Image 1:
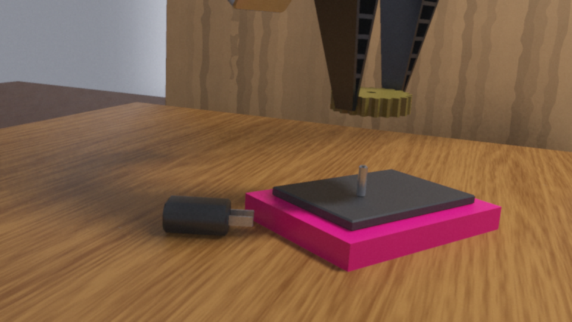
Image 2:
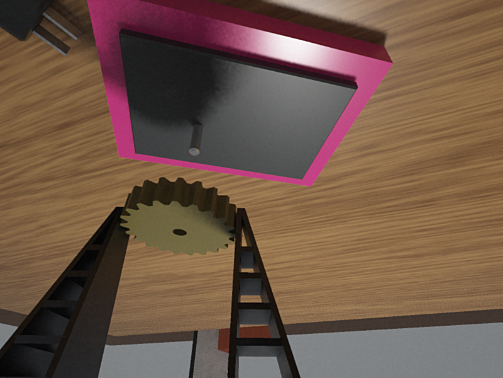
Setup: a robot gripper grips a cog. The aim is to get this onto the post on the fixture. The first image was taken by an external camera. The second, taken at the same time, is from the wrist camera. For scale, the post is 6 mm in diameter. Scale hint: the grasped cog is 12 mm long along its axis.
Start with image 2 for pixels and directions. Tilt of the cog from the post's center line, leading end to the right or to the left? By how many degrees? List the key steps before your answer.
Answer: Leading end at (184, 210)
10 mm back along its center line: (180, 229)
If it were straight, that would be at (181, 229)
The difference has a component of 0.6 px to the left
At about 2.22 px/mm, that's 0.6 / 2.22 = 0.3 mm
Its rear end leans asin(0.3 / 10) = 2° that way, so its leading end points to the right
So: 2° right
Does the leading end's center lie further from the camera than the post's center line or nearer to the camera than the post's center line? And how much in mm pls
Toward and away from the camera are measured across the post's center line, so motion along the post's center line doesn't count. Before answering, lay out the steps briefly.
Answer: Image 2: leading end at (184, 210), post at (193, 153)
Image 1: leading end at (369, 110), post at (363, 165)
Let g be the gap along the axis, d the offset away from image 2's camera, and s the offset to the right in image 2
s ≈ 0.2 mm
In image 2 it looks 27.9 mm out along the axis: 0.74 g + 0.67 d = 27.9
In image 1 it looks 35.9 mm out along the axis: 0.97 g - 0.17 d + 0.16 s = 35.9
Solving: g = 37.1 mm, d = 0.7 mm
So: 0.7 mm further
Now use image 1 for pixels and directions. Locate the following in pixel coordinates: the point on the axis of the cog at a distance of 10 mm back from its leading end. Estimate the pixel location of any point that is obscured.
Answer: (371, 94)
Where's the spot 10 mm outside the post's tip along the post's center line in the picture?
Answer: (364, 150)
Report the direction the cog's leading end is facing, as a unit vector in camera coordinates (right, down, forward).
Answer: [-0.04, 0.96, 0.26]
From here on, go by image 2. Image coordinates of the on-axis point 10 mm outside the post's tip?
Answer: (191, 166)
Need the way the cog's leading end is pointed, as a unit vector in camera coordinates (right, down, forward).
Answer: [0.04, -0.81, 0.59]
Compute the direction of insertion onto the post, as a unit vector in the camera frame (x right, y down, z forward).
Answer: [0.01, -0.80, 0.59]
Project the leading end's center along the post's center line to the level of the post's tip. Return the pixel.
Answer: (194, 154)
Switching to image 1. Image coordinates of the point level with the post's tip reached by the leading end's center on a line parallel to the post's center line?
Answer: (364, 165)
